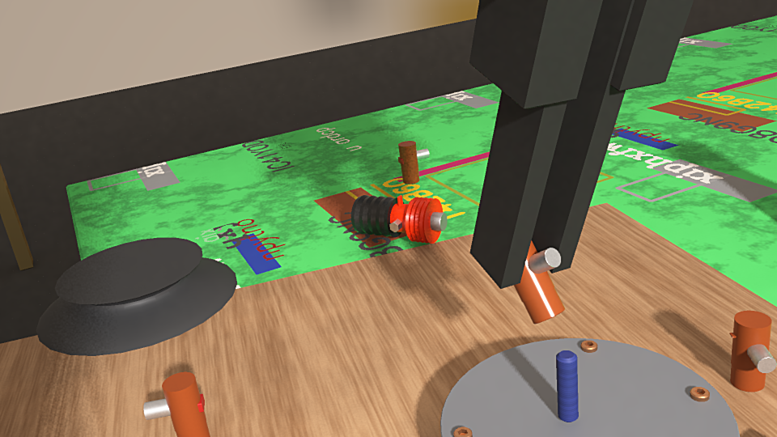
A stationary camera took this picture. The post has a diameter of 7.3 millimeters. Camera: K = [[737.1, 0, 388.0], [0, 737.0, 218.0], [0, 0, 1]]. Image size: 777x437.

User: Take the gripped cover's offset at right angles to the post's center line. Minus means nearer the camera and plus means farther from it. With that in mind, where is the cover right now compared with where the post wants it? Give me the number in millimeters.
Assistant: +15.2 mm
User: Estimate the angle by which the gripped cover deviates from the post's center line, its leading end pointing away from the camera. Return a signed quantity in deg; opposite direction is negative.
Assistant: -24
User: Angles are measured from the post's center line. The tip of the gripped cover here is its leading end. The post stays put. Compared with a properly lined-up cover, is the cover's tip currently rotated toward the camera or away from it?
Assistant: The tip is rotated 24° toward the camera.
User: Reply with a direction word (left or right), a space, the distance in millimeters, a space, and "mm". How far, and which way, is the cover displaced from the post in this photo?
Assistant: left 5.5 mm
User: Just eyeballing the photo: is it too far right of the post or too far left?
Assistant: It's too far left.
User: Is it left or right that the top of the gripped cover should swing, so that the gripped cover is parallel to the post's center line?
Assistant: right
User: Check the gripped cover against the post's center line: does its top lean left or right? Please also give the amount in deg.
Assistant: left, 24 deg
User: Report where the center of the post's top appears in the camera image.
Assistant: (566, 354)
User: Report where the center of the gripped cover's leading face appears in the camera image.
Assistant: (549, 316)
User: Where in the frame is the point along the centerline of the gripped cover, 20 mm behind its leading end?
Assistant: (524, 267)
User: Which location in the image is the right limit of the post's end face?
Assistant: (573, 354)
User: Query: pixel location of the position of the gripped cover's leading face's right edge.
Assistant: (565, 309)
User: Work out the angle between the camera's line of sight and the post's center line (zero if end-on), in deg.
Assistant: 56 deg
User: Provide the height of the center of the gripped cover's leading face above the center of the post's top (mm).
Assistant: 6.0 mm
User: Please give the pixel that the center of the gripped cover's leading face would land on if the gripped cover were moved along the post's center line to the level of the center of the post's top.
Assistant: (550, 330)
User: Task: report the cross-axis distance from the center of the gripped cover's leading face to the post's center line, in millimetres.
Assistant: 16.1 mm
